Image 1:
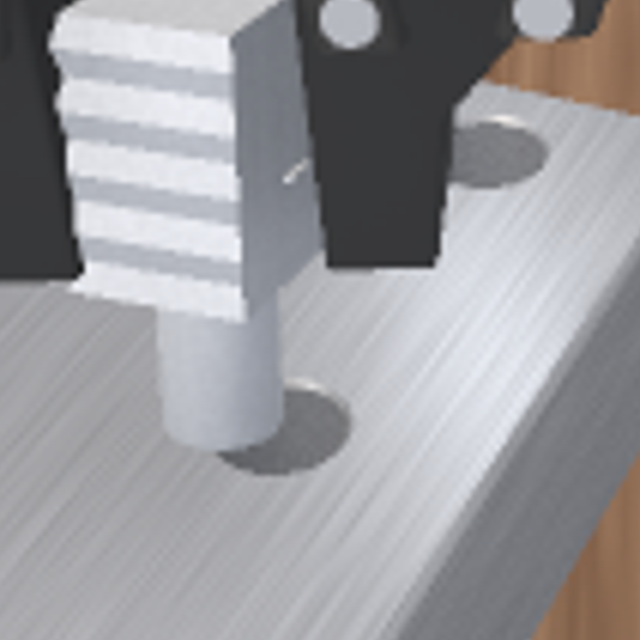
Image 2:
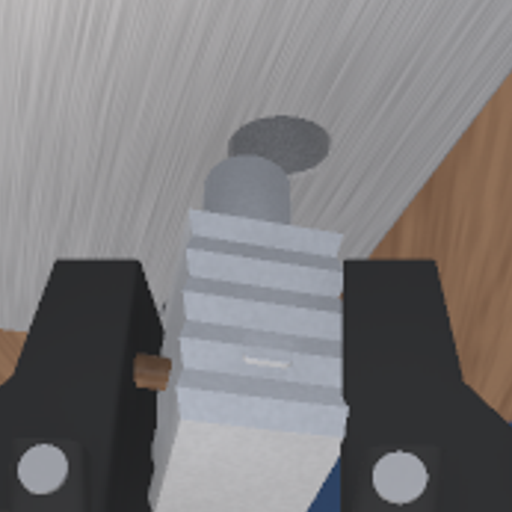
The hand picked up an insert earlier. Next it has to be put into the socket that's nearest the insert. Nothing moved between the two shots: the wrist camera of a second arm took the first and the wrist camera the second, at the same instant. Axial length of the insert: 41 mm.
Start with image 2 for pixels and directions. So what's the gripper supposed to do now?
Swing the insert's tail end 12° away from the camera, pivoting on its tip. Shift the insert 4.2 mm right and 3.4 mm towards the camera. Then push it straight in.
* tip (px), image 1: (223, 422)
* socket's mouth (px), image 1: (280, 426)
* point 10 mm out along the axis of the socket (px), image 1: (271, 340)
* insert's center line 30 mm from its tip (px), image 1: (207, 109)
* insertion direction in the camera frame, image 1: [0.00, 0.79, 0.62]
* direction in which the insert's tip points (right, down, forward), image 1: [-0.02, 0.90, 0.44]
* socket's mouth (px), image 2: (281, 149)
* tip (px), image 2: (247, 185)
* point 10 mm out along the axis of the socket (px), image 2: (281, 218)
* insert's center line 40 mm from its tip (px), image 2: (243, 472)
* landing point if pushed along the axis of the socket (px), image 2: (247, 165)
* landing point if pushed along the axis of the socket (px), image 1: (227, 448)

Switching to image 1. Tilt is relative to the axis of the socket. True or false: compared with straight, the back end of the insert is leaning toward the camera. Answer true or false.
false

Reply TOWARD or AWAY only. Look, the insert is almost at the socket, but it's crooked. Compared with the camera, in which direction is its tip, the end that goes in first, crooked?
TOWARD
